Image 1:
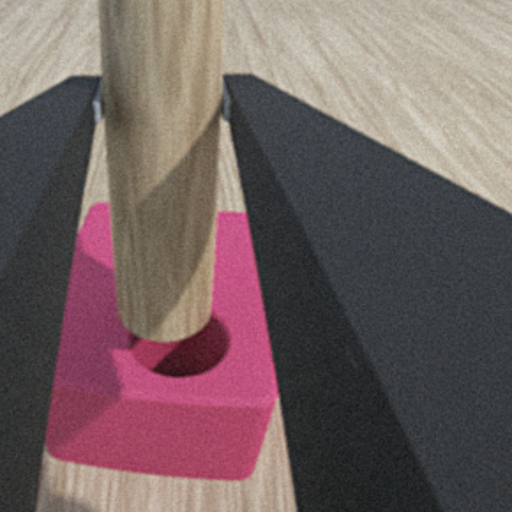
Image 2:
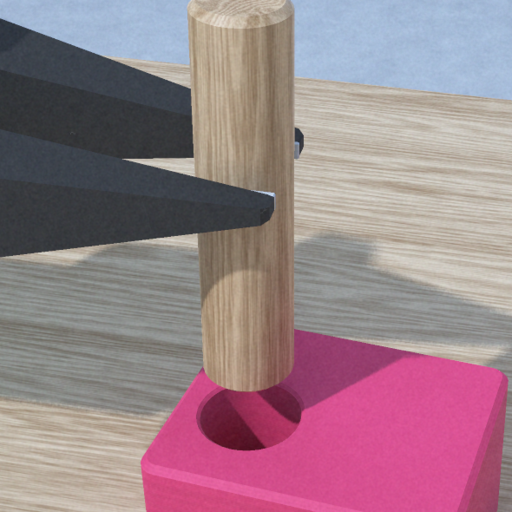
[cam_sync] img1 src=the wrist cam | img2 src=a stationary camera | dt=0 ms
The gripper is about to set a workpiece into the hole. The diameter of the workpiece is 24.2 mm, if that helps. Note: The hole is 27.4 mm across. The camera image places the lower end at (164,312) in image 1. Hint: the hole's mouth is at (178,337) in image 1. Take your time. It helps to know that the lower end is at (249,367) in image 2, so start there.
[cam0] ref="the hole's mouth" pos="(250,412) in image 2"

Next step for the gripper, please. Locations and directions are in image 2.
Move the workpiece 4 mm nearer to the camera. Then slide it straight in.
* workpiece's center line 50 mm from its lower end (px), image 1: (162,150)
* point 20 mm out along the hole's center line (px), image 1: (180,289)
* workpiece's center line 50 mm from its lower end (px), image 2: (245,210)
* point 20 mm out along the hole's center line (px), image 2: (247,355)
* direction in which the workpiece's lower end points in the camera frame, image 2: [-0.06, 0.86, 0.50]
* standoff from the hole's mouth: 12 mm
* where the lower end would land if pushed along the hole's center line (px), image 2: (250,402)
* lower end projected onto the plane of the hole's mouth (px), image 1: (163,340)
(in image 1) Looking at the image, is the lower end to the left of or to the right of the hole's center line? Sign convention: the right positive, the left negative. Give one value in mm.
-4
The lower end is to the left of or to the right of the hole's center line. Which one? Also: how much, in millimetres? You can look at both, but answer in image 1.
left, 4 mm
